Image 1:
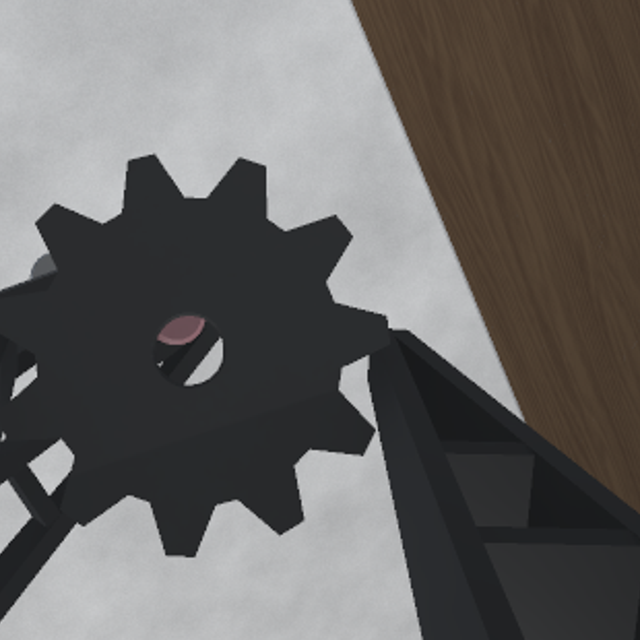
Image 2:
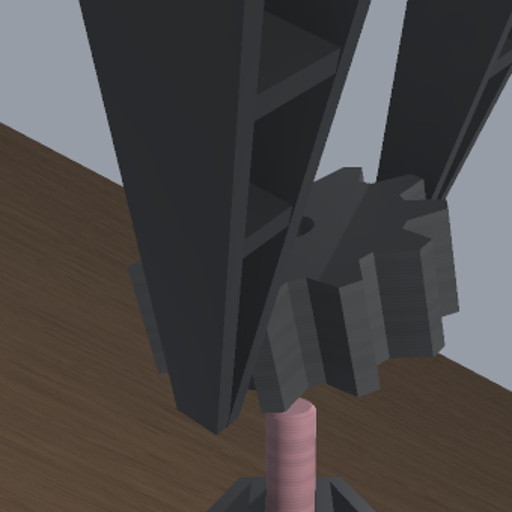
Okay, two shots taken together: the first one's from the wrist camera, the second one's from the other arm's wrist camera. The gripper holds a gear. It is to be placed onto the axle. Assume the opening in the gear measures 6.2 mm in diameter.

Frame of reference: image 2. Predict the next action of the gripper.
Tilt the gear's back end 11° to the right and 7° further from the camera, pivoting on its leading end. Shift the gear 1.5 mm to the left and 2.2 mm further from the camera. Then slide it straight on.
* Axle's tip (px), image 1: [177, 315]
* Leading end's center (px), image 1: [189, 350]
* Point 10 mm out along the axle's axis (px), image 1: [198, 322]
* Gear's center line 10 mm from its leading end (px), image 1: [189, 350]
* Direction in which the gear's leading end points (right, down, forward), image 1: [0.00, 0.13, 0.99]
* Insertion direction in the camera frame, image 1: [-0.20, 0.04, 0.98]
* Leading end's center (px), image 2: [305, 327]
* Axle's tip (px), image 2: [290, 405]
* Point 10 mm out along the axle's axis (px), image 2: [291, 323]
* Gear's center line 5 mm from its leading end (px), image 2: [296, 286]
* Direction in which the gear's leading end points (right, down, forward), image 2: [0.18, 0.83, 0.52]
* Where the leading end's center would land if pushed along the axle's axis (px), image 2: [304, 413]
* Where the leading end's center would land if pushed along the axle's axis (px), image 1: [167, 341]
